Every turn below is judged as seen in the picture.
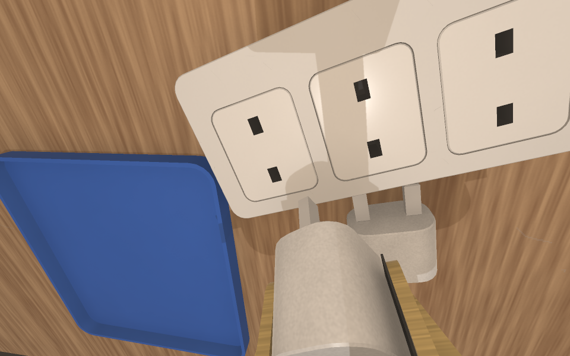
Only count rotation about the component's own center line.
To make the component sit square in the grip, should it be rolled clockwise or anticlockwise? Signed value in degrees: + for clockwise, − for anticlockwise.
16

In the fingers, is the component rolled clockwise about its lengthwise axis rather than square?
No

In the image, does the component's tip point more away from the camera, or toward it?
Away
